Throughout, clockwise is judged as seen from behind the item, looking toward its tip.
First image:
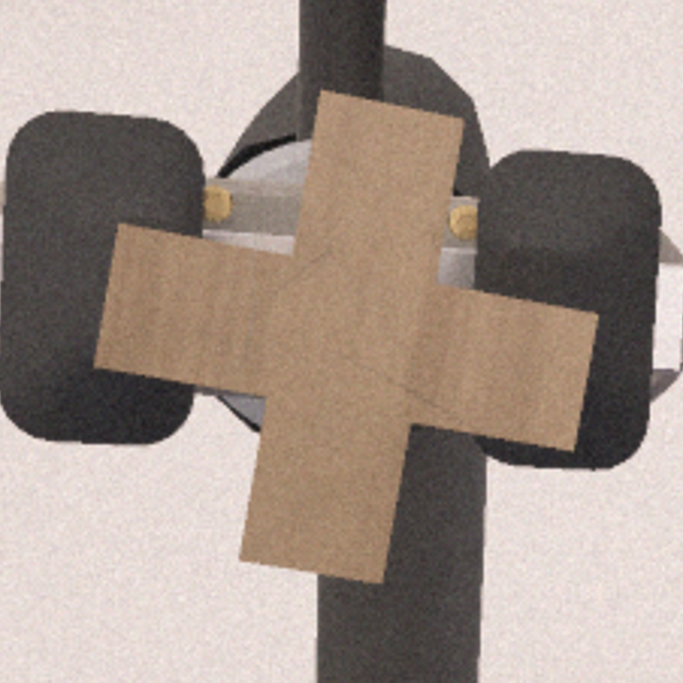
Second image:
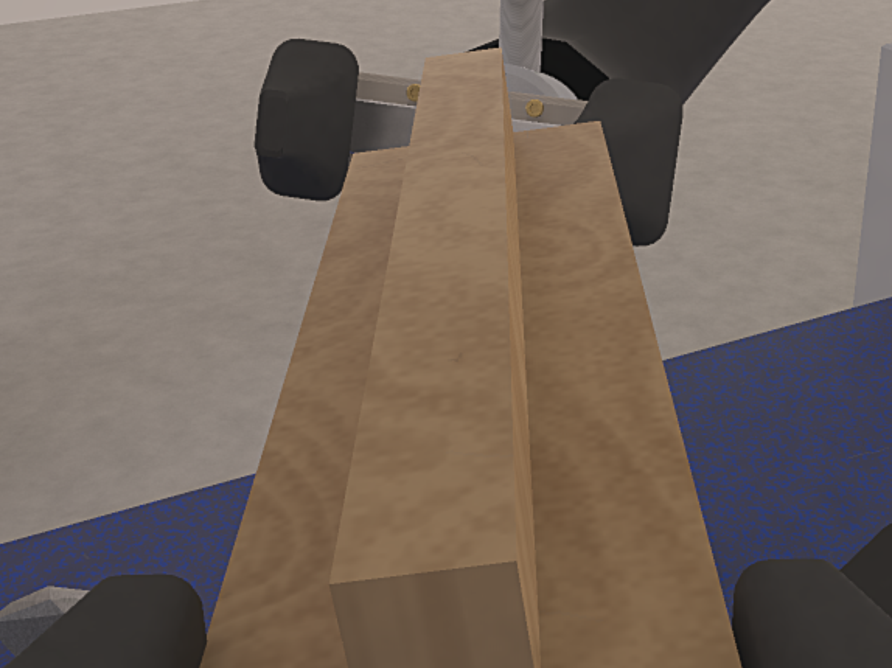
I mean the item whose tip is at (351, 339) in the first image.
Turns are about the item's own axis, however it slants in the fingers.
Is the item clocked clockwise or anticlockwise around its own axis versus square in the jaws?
Anticlockwise
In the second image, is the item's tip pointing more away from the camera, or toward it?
Away
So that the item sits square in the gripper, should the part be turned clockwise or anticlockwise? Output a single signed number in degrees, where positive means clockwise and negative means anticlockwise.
6.9
